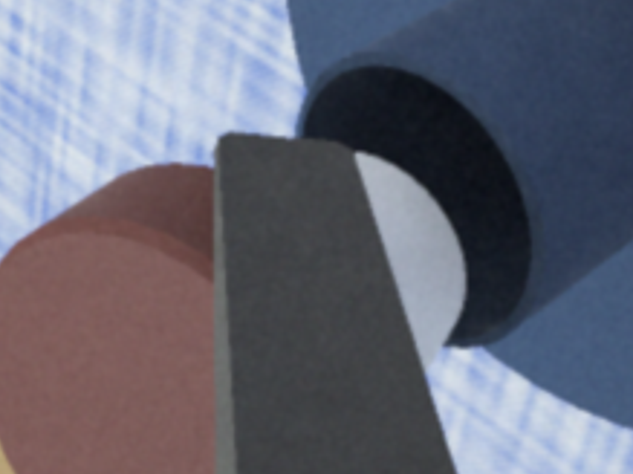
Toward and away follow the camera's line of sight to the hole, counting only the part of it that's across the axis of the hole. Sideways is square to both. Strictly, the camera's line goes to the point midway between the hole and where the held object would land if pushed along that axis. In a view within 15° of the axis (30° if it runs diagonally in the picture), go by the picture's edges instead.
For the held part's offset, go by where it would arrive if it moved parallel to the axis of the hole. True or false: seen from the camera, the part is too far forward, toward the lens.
False
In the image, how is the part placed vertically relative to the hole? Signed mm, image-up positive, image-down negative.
-1.8 mm
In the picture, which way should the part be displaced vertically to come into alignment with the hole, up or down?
Up
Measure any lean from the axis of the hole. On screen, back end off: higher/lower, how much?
Lower, 5°
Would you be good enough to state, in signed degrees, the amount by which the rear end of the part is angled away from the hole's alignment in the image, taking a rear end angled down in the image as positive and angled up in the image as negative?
+5°
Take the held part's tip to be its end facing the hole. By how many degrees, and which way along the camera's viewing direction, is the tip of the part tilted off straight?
7° away from the camera
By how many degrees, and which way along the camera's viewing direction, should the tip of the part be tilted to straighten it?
7° toward the camera
